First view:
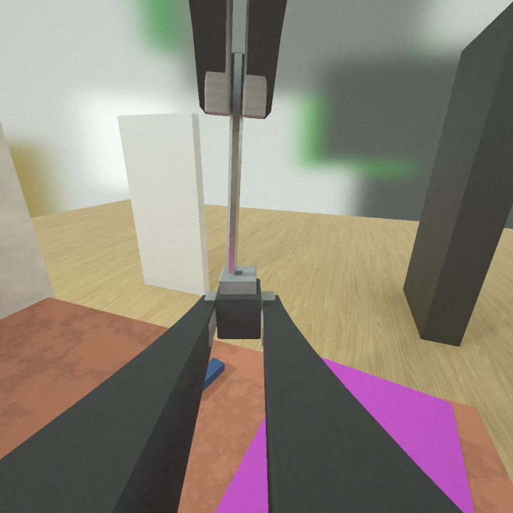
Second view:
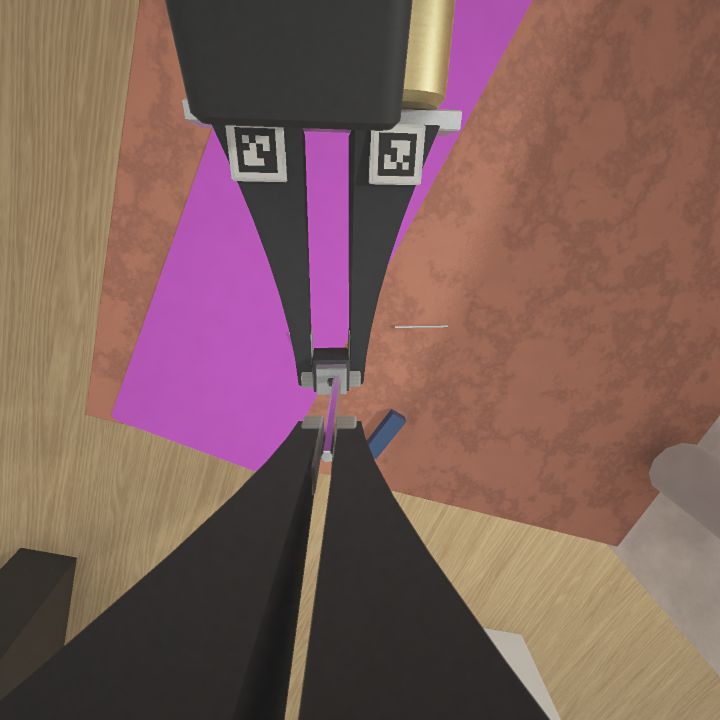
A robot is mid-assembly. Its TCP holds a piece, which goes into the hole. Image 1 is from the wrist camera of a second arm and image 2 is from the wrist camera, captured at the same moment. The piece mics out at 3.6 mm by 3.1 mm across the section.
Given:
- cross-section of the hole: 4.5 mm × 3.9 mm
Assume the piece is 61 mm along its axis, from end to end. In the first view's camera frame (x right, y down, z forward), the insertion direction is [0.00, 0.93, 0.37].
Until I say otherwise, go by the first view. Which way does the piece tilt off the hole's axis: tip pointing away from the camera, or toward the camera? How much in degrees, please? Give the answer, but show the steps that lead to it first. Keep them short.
Tip at (231, 271)
50 mm back along its center line: (236, 106)
If it were straight, that would be at (224, 108)
The difference has a component of 2.9 px toward the camera
At about 0.62 px/mm, that's 2.9 / 0.62 = 4.7 mm
Its back end leans asin(4.7 / 50) = 5° that way, so its tip points away from the camera
Answer: 5° away
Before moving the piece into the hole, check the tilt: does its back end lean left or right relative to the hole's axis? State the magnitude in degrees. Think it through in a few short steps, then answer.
Tip at (231, 271)
50 mm back along its center line: (236, 106)
If it were straight, that would be at (224, 108)
The difference has a component of 11.9 px right
At about 3.72 px/mm, that's 11.9 / 3.72 = 3.2 mm
Its back end leans asin(3.2 / 50) = 4° that way, so its tip points left
Answer: 4° right
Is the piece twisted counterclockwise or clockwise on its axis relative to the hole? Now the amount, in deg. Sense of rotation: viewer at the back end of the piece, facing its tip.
Hard to tell from this view: probably between 14° clockwise and 16° counterclockwise. A closer look or another angle would help.
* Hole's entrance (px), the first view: (238, 272)
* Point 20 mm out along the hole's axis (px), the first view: (237, 217)
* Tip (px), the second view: (337, 379)
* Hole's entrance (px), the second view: (331, 382)
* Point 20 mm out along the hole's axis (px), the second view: (332, 404)
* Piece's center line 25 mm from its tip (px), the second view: (334, 402)
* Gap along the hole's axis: 1.3 mm
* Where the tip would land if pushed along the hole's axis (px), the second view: (337, 377)
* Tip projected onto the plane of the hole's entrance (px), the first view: (231, 275)
